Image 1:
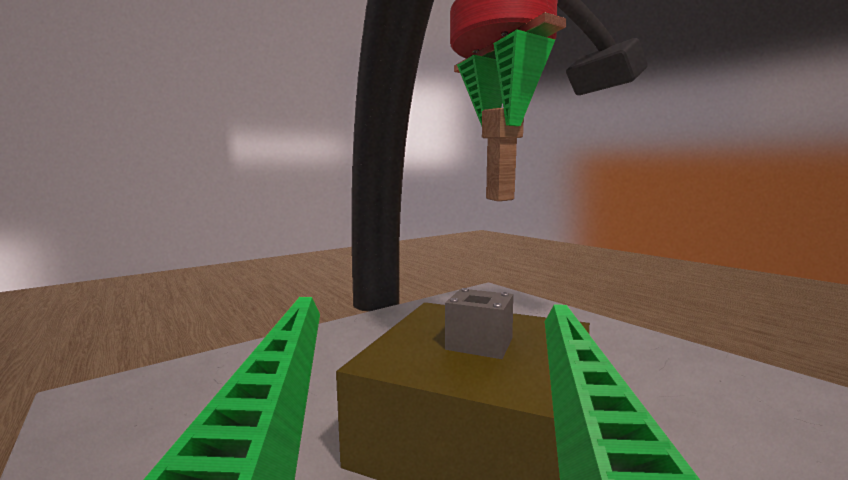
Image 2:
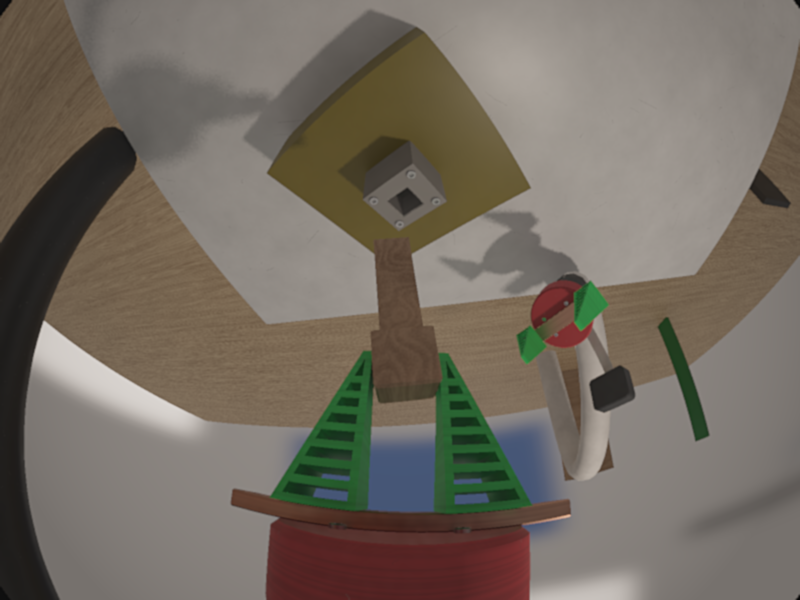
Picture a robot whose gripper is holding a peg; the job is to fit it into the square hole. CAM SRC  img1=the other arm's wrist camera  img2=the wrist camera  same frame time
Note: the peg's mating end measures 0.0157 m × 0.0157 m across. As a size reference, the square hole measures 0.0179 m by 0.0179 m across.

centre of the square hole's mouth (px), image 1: (477, 298)
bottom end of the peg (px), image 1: (500, 199)
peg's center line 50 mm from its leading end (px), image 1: (502, 134)
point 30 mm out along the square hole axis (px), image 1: (478, 260)
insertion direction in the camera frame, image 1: [0.01, 0.99, 0.16]
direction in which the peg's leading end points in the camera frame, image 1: [0.01, 0.97, 0.24]
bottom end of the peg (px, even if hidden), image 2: (391, 248)
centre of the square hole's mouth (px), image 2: (405, 202)
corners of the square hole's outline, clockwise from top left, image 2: (387, 201), (407, 187), (423, 203), (403, 216)
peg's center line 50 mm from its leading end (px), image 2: (402, 347)
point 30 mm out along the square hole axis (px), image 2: (407, 230)
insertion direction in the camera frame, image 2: [-0.03, -0.81, 0.58]
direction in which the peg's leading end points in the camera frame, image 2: [-0.10, -0.83, 0.54]
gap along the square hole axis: 73.6 mm
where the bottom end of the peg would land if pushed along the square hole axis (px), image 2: (390, 169)
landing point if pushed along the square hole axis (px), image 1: (498, 290)
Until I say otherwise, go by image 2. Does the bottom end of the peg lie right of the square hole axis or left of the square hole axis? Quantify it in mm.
left, 8.9 mm
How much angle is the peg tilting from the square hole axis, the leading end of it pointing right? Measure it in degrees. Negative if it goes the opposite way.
-4
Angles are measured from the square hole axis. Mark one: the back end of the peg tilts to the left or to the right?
right
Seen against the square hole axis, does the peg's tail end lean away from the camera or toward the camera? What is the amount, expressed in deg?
away, 2 degrees
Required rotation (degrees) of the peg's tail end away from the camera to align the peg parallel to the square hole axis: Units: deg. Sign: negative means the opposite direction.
-2
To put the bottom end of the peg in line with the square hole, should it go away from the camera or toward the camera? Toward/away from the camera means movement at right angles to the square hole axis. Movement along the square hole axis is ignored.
away
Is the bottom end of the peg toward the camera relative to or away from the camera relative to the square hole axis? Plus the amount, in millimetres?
toward, 27.6 mm
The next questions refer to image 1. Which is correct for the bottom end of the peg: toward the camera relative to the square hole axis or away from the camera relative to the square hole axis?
away
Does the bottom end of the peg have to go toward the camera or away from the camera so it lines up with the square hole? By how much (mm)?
toward, 24.3 mm
